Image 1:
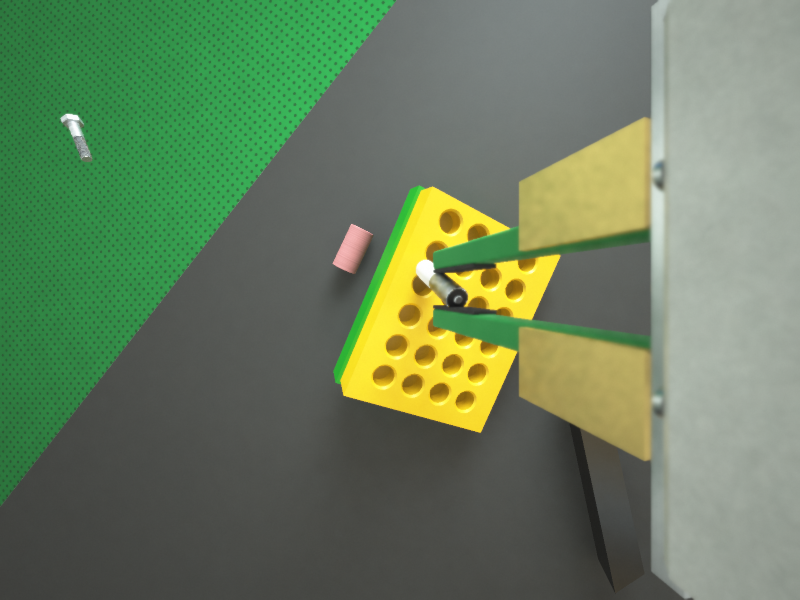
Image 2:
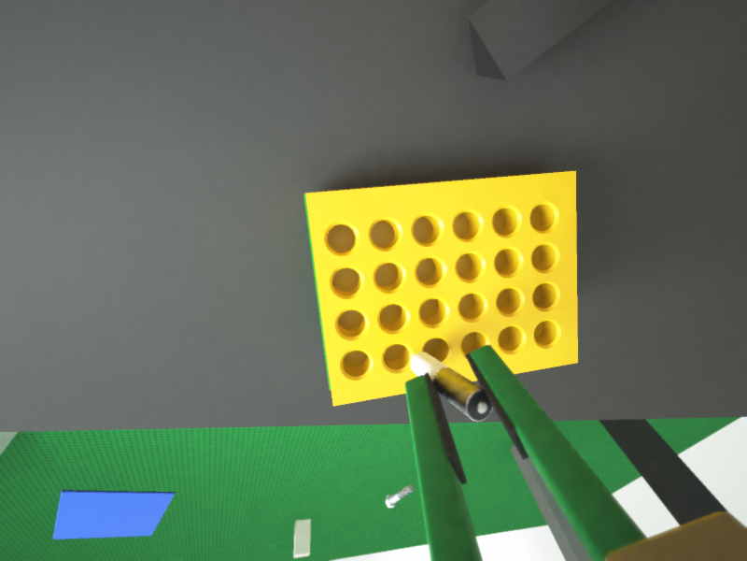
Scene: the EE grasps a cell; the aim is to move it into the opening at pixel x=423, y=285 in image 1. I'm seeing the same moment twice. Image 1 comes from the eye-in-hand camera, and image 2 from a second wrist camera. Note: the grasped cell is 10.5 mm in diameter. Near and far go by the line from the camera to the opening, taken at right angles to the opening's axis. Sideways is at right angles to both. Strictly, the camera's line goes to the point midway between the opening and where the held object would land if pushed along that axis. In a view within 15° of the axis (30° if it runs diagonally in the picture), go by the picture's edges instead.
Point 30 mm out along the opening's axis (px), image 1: (444, 295)
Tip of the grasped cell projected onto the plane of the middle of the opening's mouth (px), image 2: (420, 362)
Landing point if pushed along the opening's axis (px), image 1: (424, 269)
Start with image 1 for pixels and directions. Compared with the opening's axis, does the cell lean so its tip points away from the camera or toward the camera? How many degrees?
Toward, 4°
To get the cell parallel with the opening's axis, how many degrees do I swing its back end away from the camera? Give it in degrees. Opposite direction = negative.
-4
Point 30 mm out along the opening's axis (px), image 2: (464, 382)
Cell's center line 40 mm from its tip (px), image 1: (453, 295)
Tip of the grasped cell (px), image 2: (420, 362)
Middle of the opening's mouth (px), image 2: (437, 351)
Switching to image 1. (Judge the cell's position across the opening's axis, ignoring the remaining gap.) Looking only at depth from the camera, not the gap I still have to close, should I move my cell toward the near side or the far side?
Toward the far side.
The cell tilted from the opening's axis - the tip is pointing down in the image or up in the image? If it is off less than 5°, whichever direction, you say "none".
Up
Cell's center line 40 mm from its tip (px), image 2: (473, 400)
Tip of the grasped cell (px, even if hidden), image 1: (424, 269)
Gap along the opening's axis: 1.0 mm
